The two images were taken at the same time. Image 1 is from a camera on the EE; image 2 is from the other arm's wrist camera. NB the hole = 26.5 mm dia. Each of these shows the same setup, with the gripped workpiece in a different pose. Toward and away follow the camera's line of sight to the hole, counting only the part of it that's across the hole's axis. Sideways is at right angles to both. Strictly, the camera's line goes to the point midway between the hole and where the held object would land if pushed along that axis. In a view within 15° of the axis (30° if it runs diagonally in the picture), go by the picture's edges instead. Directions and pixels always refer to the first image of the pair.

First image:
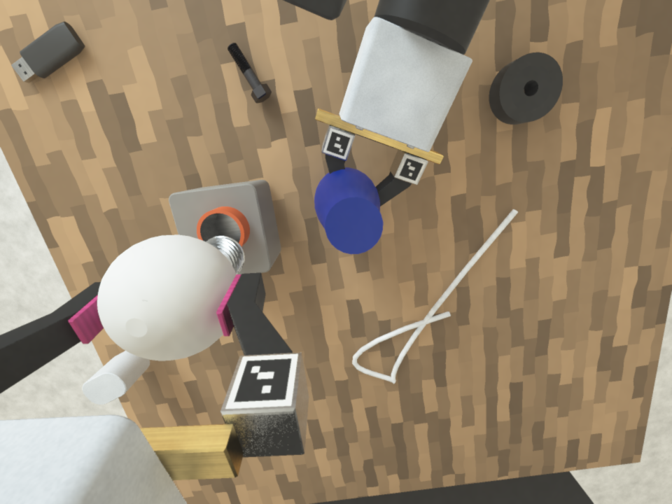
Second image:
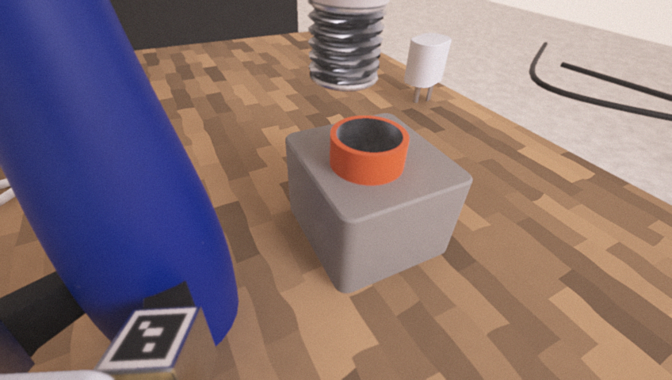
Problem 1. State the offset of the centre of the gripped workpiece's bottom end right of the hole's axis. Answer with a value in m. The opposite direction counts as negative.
0.0087

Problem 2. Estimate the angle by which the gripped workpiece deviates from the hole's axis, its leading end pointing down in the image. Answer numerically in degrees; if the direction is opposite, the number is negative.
0.6
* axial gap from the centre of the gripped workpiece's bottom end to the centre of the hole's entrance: 0.0199 m

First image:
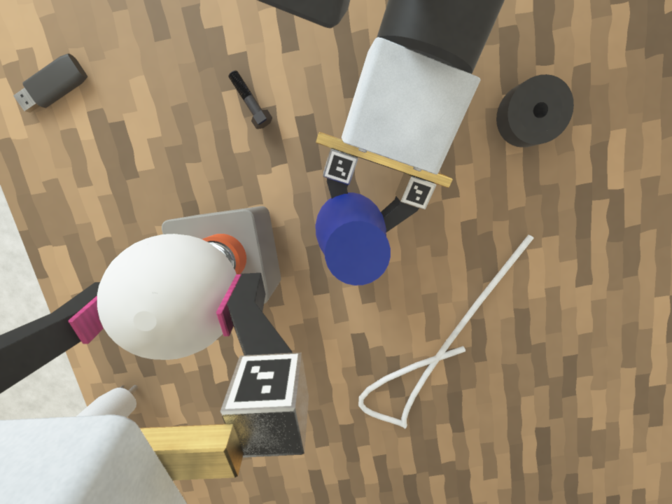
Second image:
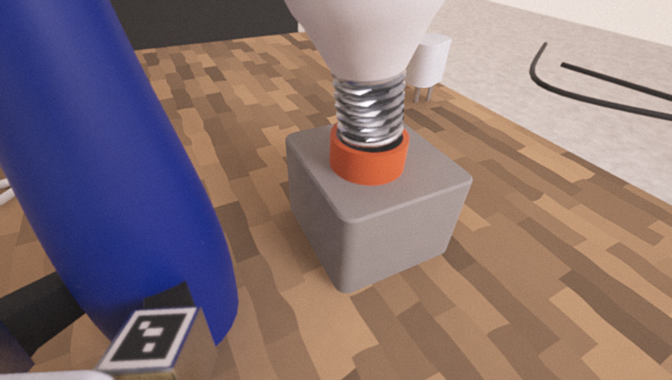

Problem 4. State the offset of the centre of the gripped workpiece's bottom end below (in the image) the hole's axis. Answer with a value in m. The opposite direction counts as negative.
-0.0001

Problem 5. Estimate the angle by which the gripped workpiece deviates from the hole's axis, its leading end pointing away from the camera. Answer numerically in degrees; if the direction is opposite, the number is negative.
6.5
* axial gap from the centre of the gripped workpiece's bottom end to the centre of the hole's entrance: 0.0017 m

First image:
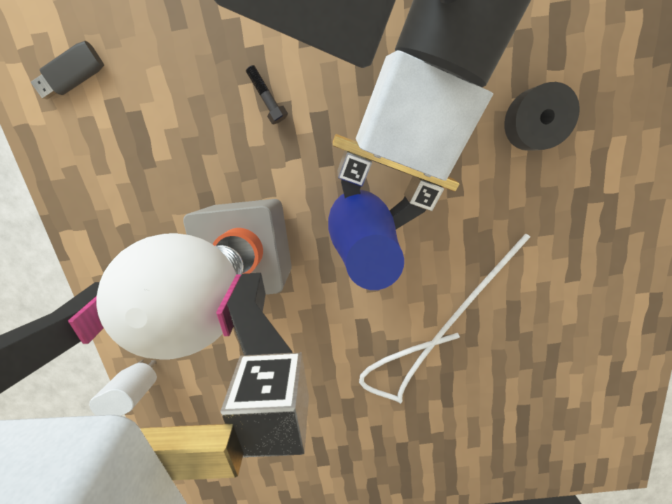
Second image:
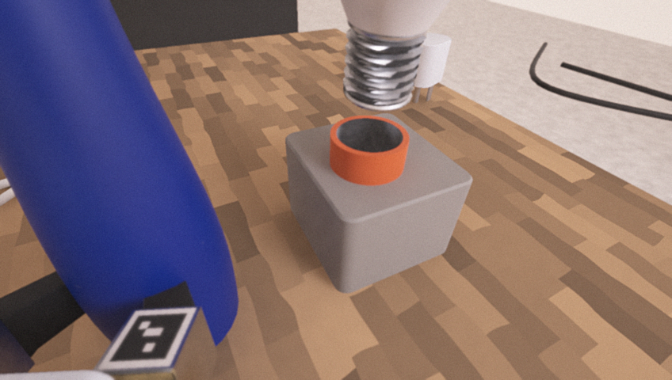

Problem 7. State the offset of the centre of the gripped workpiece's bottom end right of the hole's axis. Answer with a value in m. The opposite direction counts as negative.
-0.0018

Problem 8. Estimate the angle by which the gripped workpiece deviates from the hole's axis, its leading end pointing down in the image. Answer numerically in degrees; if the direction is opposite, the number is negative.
6.8
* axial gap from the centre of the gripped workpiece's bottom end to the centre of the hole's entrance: 0.0159 m

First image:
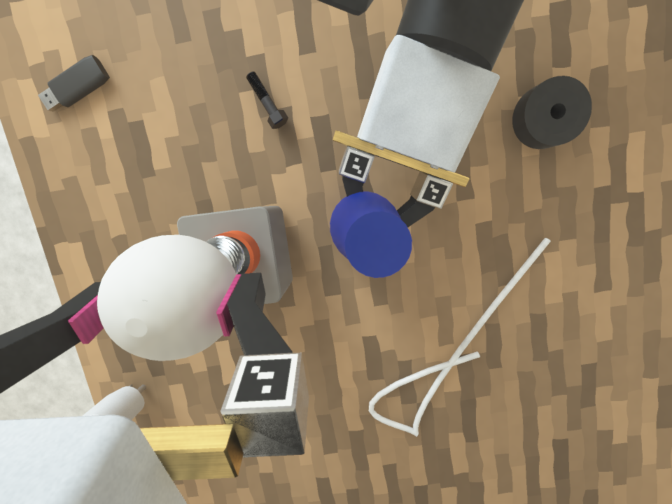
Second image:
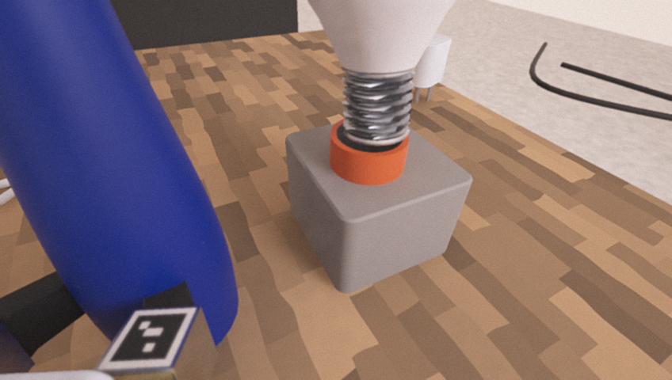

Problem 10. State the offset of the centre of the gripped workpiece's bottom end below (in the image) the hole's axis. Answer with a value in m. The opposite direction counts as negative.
-0.0024
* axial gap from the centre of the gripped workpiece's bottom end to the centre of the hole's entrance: 0.0016 m

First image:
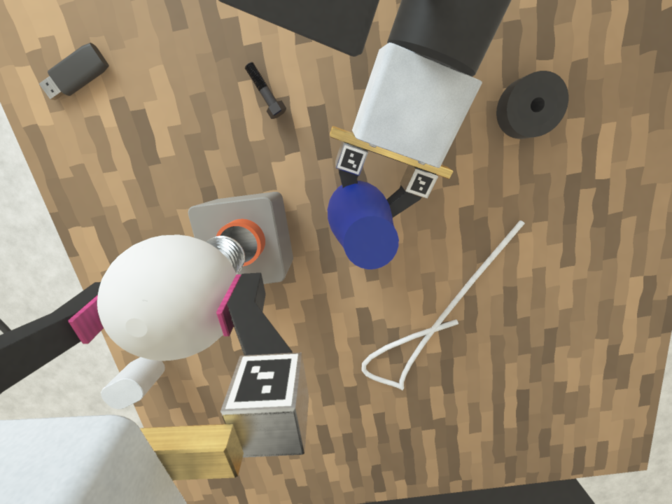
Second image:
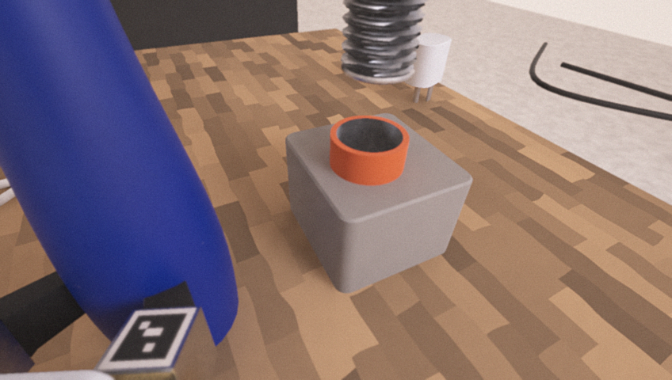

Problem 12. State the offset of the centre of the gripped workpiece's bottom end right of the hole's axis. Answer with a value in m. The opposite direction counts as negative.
0.0000

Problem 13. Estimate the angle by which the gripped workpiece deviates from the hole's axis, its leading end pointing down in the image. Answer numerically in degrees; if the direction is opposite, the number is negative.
0.0
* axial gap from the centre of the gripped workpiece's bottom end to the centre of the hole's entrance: 0.0250 m
